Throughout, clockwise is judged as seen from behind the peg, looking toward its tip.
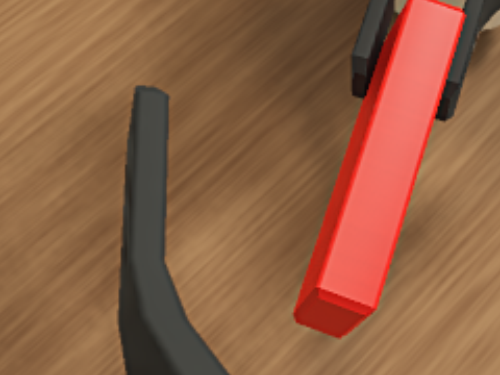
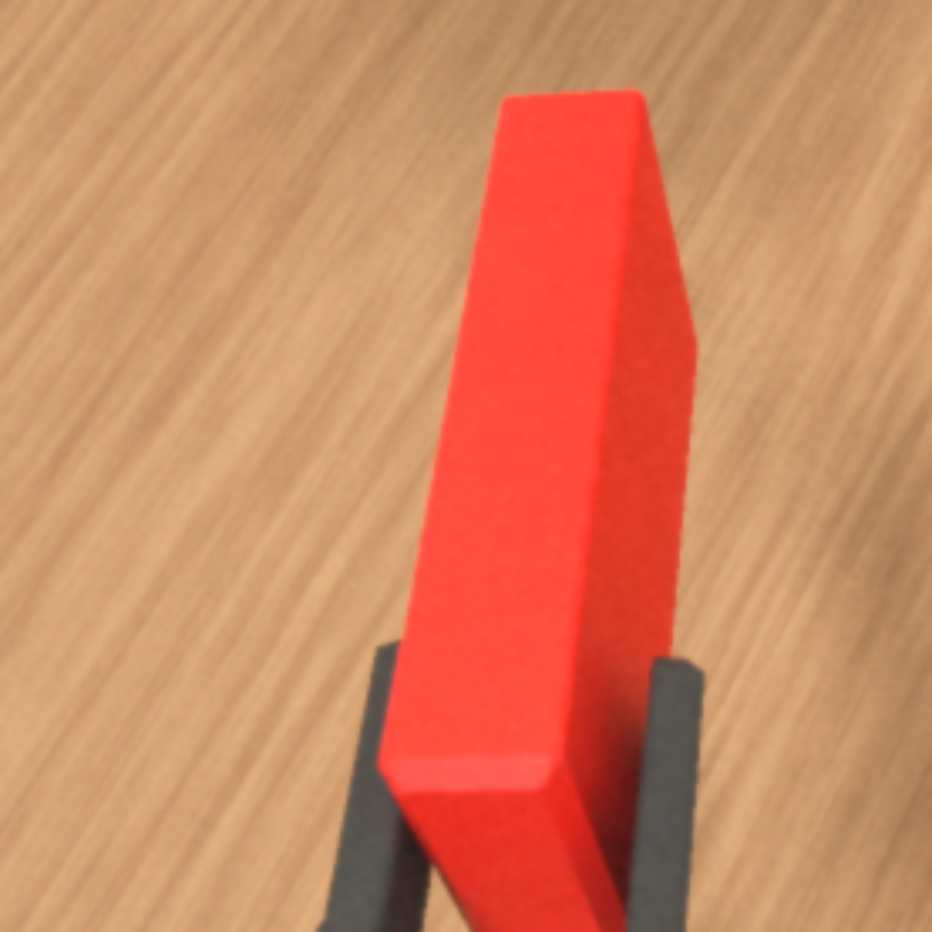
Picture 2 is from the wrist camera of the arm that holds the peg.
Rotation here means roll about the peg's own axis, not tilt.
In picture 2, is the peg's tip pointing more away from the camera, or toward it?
away

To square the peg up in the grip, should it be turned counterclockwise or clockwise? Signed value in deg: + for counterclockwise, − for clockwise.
-11

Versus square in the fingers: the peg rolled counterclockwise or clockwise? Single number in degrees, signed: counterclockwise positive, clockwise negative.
11
